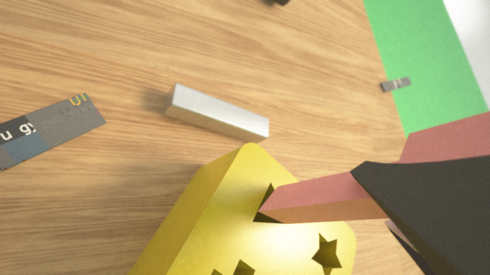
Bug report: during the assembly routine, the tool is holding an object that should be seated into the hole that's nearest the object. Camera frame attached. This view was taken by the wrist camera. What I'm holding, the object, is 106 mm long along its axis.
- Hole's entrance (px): (271, 208)
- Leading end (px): (274, 207)
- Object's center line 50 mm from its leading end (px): (356, 196)
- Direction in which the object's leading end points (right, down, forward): [-0.60, 0.28, 0.75]
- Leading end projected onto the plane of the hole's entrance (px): (272, 207)
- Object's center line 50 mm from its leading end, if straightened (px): (352, 194)
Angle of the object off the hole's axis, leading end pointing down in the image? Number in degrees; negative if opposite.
-1
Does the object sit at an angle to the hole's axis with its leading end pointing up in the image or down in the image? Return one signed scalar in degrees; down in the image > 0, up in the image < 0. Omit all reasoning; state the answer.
-1
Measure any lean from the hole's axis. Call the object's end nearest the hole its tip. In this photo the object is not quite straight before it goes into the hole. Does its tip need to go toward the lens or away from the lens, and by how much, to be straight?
Away from the lens, 3°
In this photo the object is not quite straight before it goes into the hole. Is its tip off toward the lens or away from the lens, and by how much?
Toward the lens, 3°
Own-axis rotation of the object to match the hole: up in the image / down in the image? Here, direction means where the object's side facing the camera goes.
Down
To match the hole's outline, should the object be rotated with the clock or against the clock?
against
